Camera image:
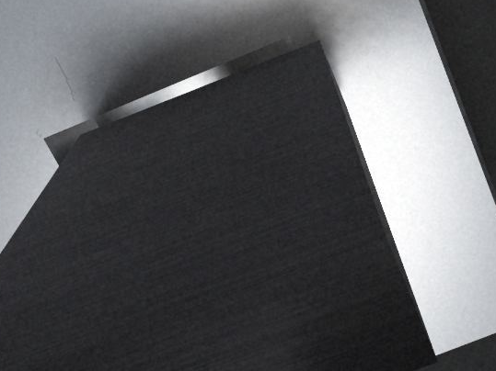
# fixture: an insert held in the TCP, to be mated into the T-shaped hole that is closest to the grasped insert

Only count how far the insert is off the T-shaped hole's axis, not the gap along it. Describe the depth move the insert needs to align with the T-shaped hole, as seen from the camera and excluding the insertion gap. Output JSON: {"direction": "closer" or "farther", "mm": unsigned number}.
{"direction": "farther", "mm": 2.4}

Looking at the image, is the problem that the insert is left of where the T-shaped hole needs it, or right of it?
It's right of it.
